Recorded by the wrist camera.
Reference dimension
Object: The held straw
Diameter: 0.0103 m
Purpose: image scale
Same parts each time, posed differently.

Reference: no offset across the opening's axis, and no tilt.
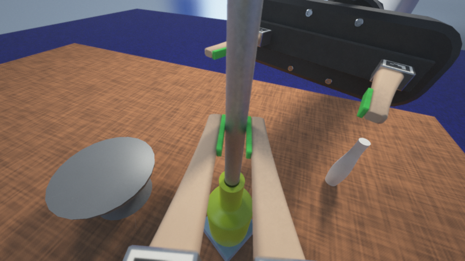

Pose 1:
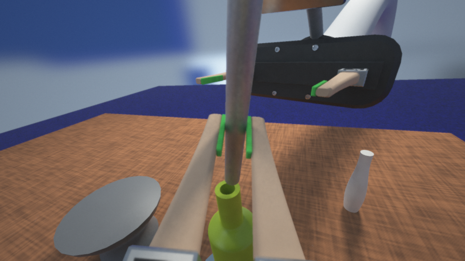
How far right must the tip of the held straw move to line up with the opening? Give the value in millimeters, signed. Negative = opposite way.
-4.1

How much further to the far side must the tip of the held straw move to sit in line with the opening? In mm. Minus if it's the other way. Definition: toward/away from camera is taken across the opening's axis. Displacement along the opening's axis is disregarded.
0.8
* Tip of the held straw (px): (232, 178)
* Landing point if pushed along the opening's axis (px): (233, 188)
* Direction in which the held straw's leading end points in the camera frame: [-0.04, 0.72, 0.69]
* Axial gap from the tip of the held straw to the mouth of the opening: 9.2 mm

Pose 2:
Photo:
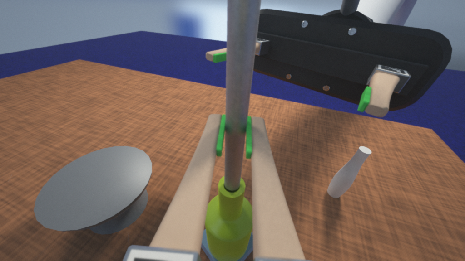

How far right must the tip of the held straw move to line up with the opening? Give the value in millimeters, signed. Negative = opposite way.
-0.1

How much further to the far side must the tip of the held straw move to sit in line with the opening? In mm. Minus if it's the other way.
-0.3
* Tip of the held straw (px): (232, 183)
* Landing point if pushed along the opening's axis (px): (232, 184)
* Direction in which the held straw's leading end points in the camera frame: [-0.04, 0.78, 0.62]
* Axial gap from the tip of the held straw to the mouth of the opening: 1.4 mm

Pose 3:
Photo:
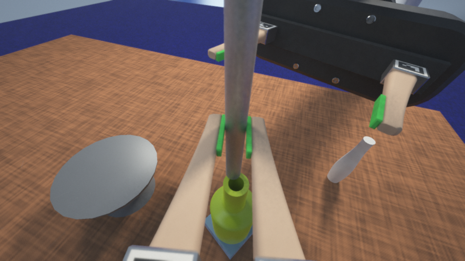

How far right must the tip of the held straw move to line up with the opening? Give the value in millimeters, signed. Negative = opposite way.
2.7

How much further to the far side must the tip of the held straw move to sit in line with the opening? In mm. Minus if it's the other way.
-6.6
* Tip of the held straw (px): (233, 172)
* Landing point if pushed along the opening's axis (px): (233, 174)
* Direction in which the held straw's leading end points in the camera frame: [-0.02, 0.65, 0.76]
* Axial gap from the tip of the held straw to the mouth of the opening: 2.4 mm

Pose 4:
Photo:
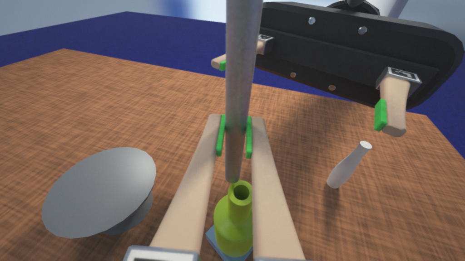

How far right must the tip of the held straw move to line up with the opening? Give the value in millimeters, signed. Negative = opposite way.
7.2

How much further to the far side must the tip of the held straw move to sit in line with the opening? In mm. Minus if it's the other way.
-7.7
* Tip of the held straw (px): (232, 176)
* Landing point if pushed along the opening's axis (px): (232, 180)
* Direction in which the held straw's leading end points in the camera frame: [-0.04, 0.70, 0.71]
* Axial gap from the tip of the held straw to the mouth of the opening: 5.5 mm

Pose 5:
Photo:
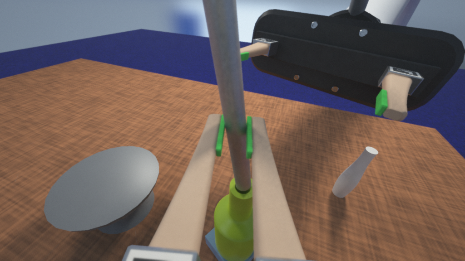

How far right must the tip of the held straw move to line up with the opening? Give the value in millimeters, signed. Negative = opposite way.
0.0

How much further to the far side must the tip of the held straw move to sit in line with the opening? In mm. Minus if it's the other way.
0.1
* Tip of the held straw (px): (243, 183)
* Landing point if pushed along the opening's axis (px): (243, 186)
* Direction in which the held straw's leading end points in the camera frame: [0.12, 0.78, 0.61]
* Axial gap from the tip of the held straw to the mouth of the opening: 3.1 mm

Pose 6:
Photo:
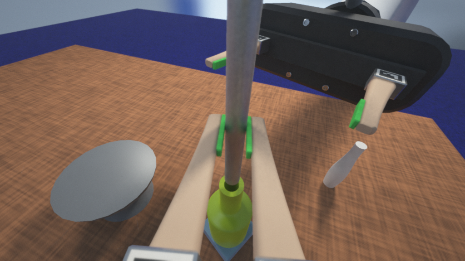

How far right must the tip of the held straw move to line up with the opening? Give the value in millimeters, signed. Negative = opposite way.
0.0

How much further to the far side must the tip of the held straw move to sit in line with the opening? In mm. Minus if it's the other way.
0.0
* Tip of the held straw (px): (232, 178)
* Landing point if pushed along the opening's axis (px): (231, 184)
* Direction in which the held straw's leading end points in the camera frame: [-0.04, 0.72, 0.69]
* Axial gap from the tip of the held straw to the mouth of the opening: 8.5 mm

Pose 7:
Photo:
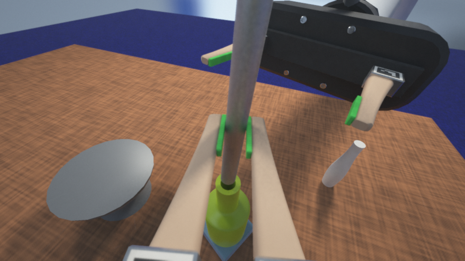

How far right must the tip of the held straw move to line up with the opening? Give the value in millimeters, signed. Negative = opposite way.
0.1

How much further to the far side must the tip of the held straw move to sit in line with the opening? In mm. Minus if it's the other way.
0.0
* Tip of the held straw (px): (228, 177)
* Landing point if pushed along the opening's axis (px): (227, 182)
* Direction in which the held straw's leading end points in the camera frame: [-0.10, 0.71, 0.69]
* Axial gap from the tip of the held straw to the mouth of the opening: 6.9 mm
